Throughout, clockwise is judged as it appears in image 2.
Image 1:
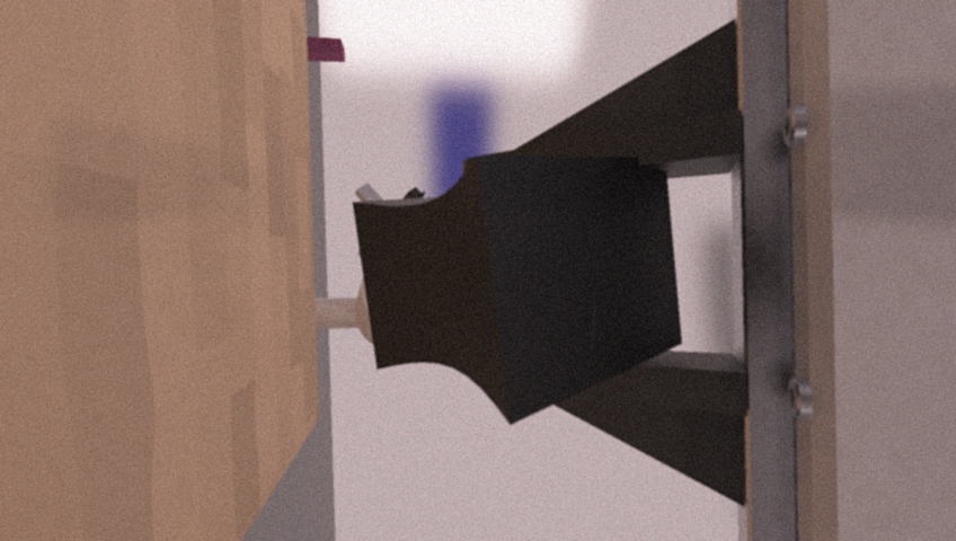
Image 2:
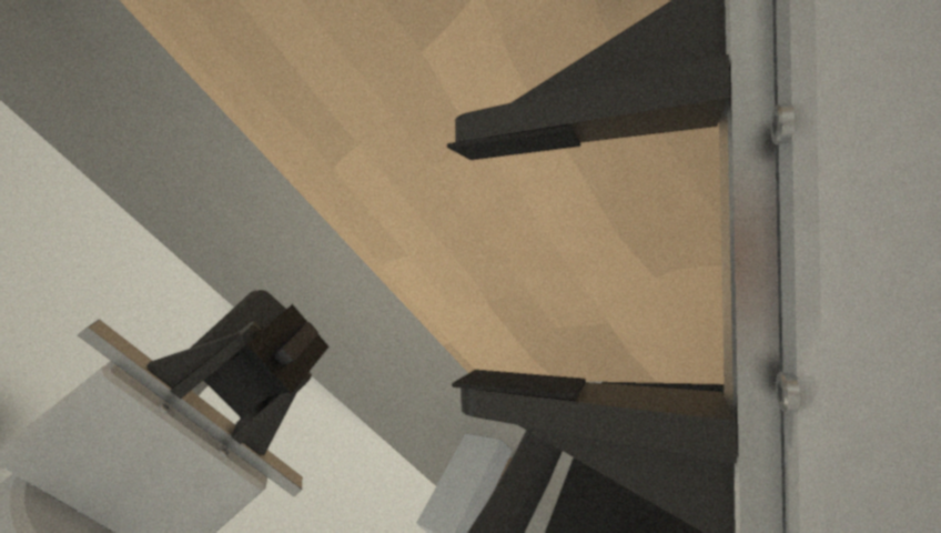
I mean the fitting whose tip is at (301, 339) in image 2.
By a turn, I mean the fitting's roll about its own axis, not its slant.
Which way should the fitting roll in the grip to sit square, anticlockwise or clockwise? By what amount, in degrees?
anticlockwise, 7°
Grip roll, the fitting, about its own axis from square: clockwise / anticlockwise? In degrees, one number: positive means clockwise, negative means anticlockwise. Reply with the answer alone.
7
